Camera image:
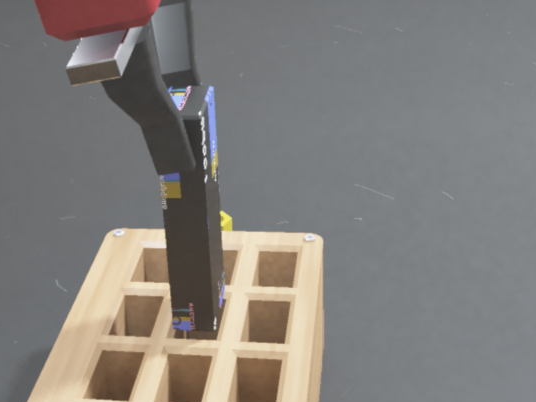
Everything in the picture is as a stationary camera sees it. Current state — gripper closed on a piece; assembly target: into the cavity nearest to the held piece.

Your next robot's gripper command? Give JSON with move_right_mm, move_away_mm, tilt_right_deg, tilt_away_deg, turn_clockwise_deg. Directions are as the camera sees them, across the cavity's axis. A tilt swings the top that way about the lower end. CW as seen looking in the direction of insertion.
{"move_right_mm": 0.0, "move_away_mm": -0.1, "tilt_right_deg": 0, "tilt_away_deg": 0, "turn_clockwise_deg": 0}
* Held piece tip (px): [199, 310]
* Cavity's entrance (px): [200, 314]
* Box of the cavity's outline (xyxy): [172, 292, 226, 337]
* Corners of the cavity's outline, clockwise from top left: [185, 292], [226, 294], [216, 337], [172, 335]
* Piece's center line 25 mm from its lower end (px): [195, 253]
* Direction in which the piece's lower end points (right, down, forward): [0.09, 0.88, 0.46]
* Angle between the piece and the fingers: 12 deg
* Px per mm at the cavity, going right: 2.6
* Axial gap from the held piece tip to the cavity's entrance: 1.5 mm
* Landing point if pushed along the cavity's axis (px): [200, 314]
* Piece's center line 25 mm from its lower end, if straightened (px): [195, 253]
